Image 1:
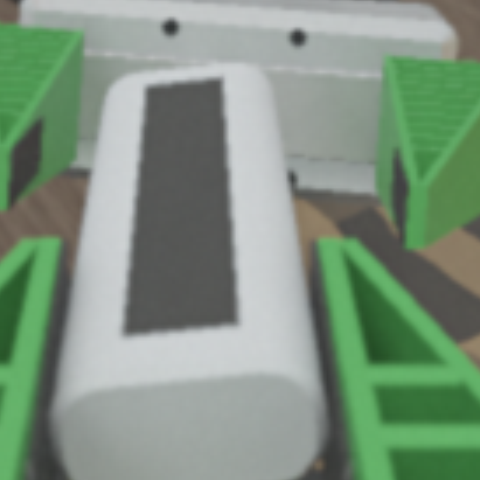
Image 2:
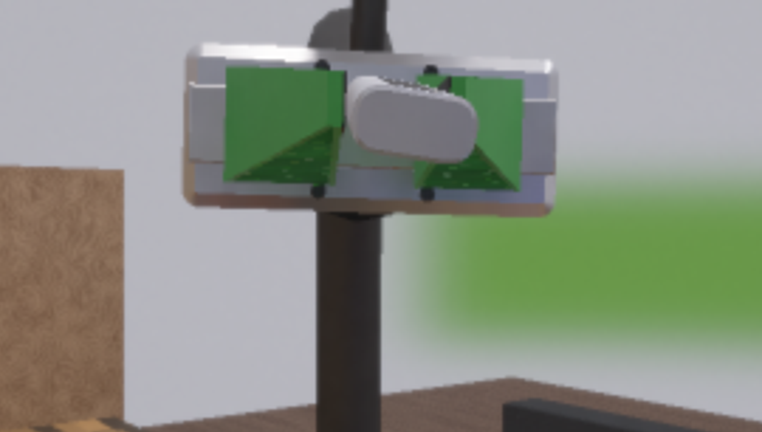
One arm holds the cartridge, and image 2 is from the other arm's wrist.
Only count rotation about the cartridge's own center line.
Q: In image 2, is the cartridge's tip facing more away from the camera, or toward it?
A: toward
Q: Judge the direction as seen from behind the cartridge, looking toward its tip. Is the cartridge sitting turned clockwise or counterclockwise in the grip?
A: counterclockwise
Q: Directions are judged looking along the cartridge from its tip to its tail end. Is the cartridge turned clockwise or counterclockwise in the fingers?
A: clockwise
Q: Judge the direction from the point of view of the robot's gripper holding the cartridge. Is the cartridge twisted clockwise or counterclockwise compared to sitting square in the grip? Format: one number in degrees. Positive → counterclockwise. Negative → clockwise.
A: 7
